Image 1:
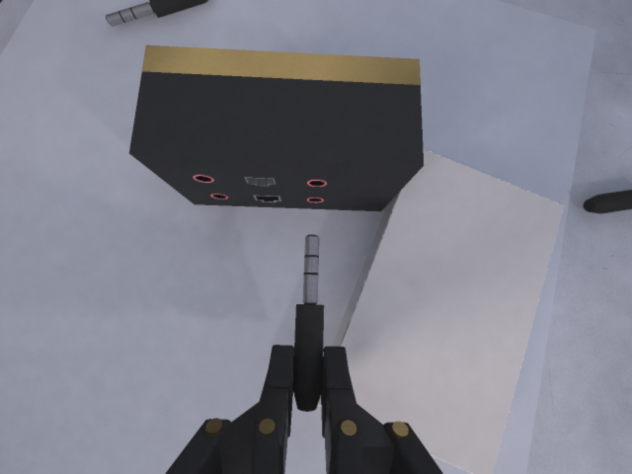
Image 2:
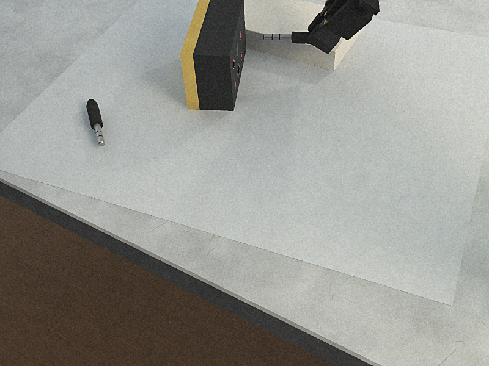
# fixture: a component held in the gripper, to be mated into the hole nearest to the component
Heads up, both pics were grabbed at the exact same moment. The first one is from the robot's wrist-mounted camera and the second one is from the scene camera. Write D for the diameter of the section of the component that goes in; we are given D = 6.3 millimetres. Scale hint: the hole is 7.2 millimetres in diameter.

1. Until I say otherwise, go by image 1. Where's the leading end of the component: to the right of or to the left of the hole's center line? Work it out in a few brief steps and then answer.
Tip at (312, 235), hole at (316, 183)
Gap along the axis ≈ 24.7 mm
Pushed straight in, it lands at (314, 182)
Its miss has a component of 3.0 px left
Scale that way ≈ 2.17 px/mm
Offset = 3.0 / 2.17 = 1.4 mm
Final answer: Left

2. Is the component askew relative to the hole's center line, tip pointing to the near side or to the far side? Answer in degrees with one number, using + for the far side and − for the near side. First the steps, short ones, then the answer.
Tip at (312, 235)
50 mm back along its center line: (308, 354)
If it were straight, that would be at (308, 354)
The difference has a component of 0.0 px to the far side
At about 0.5 px/mm, that's 0.0 / 0.5 = 0.0 mm
Its back end leans asin(0.0 / 50) = 0° that way
Final answer: 0

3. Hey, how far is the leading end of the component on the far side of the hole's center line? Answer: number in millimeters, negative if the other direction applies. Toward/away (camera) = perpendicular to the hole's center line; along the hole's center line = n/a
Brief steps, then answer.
Image 1: tip at (312, 235), hole at (316, 183)
Image 2: tip at (263, 36), hole at (240, 35)
Let g be the gap along the axis, d the offset away from image 1's camera, and s the offset to the right in image 1
s ≈ -1.4 mm
In image 1 it looks 22.8 mm out along the axis: 0.93 g + 0.36 d = 22.8
In image 2 it looks 0.3 mm across the axis (down is positive): 0.84 d - 0.55 s = 0.3
Solving: g = 24.7 mm, d = -0.6 mm
Final answer: -0.6

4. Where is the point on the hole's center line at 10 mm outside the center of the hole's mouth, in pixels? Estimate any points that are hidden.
(316, 204)

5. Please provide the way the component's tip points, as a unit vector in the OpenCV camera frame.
[0.03, -0.98, 0.19]

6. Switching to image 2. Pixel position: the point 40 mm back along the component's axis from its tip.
(301, 37)

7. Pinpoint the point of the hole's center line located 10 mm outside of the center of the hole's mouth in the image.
(249, 36)

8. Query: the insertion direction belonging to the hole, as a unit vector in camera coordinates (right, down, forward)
[-0.99, -0.05, 0.11]

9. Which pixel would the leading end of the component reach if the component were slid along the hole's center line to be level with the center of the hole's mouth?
(239, 36)
